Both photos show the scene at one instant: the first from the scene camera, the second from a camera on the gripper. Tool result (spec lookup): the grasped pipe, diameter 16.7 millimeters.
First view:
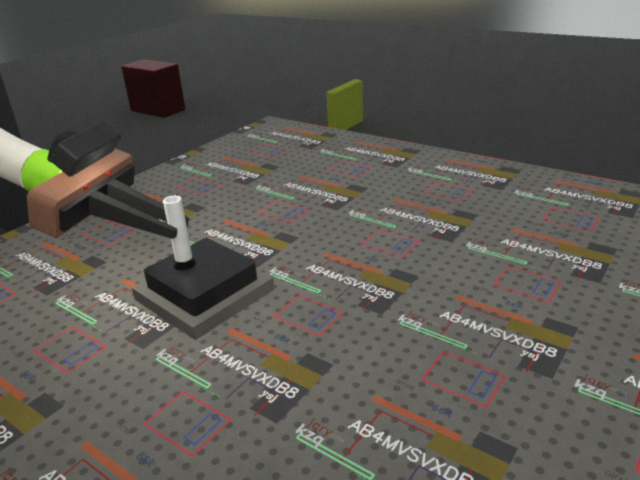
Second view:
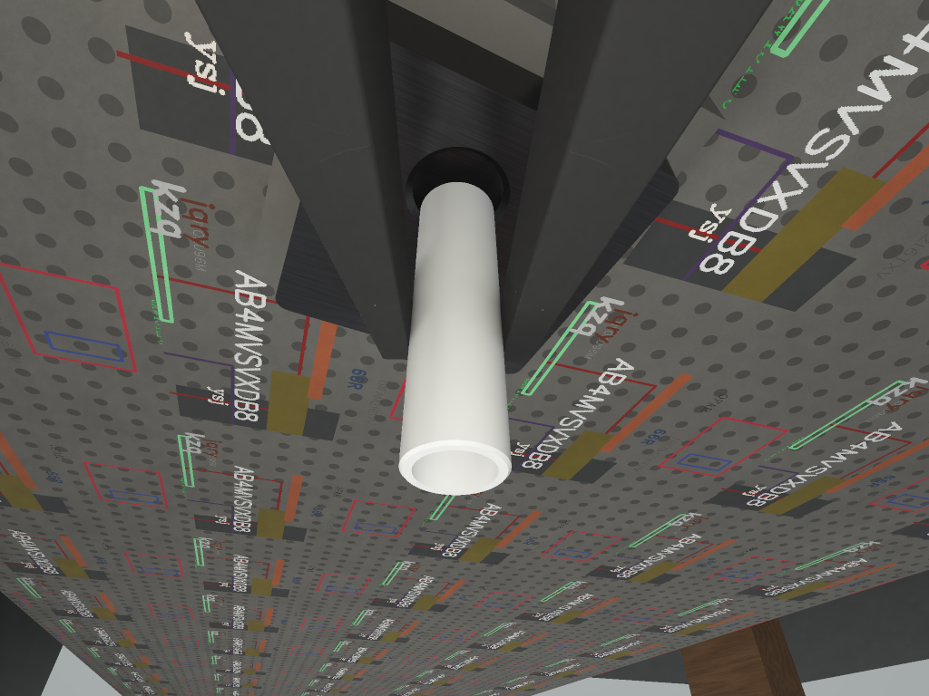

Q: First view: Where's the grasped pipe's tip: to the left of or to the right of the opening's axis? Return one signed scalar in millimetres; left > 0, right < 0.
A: 0.0

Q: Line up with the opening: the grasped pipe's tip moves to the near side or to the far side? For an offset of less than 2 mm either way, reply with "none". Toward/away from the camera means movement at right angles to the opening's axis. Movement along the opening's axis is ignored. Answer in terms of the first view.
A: none
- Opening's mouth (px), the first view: (184, 263)
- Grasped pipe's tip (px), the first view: (183, 257)
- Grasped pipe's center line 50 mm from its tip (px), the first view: (174, 212)
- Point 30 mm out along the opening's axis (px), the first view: (179, 237)
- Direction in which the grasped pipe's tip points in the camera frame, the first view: [0.06, 0.87, 0.48]
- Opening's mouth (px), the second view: (457, 196)
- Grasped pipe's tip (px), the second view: (457, 214)
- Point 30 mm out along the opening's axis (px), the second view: (456, 283)
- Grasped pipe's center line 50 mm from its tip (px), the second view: (455, 396)
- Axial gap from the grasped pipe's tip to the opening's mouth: 7.2 mm
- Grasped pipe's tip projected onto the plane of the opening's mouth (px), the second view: (457, 196)
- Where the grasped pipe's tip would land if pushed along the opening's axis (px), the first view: (184, 263)

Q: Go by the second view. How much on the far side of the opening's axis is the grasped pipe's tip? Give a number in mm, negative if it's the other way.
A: 0.1

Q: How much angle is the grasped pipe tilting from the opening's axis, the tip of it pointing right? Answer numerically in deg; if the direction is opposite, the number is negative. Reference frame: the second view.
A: 0

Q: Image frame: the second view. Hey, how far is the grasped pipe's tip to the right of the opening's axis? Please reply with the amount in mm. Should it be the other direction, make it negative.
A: -0.1
